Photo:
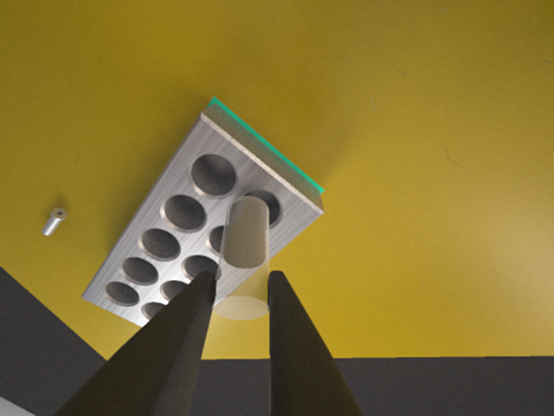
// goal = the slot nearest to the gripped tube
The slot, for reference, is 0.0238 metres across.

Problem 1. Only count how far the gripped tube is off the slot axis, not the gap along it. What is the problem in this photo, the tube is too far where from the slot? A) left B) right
A
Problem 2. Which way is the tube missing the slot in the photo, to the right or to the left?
It's missing it to the left.
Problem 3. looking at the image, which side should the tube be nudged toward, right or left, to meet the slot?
right
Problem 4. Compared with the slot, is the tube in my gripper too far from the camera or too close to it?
It's too close to the camera.
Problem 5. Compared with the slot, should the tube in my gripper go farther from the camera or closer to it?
It should go farther from the camera.
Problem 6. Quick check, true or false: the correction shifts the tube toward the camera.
False
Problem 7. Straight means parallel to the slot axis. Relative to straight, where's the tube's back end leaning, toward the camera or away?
It's leaning away from the camera.
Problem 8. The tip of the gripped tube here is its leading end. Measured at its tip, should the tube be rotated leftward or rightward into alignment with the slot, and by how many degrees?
Rightward, 7°
